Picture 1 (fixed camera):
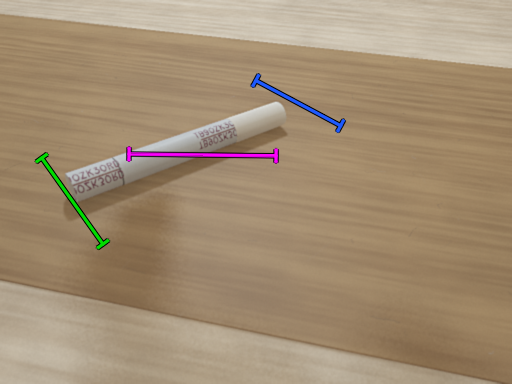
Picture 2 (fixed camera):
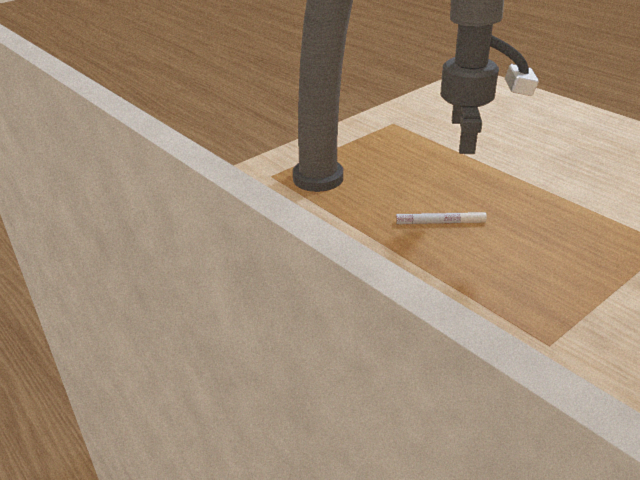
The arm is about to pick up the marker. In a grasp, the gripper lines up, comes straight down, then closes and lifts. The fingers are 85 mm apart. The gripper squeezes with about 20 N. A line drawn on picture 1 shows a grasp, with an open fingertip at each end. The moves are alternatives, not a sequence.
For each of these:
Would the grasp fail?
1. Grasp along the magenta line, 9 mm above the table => Yes
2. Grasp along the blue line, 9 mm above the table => Yes
